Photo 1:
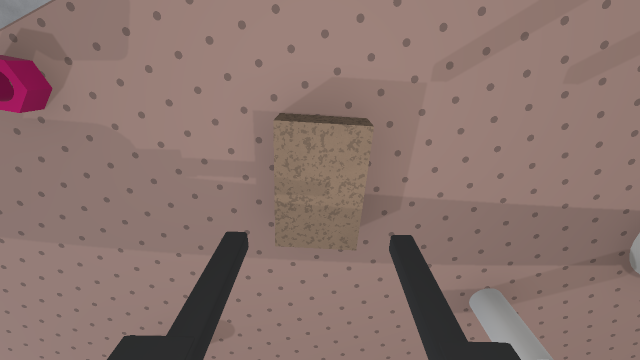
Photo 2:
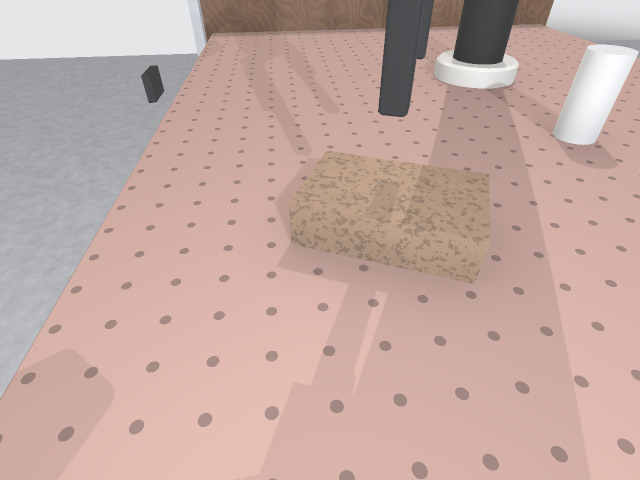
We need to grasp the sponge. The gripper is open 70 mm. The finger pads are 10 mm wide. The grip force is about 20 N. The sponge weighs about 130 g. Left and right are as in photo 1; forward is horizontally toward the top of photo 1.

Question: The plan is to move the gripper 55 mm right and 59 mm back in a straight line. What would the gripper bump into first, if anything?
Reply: Nothing
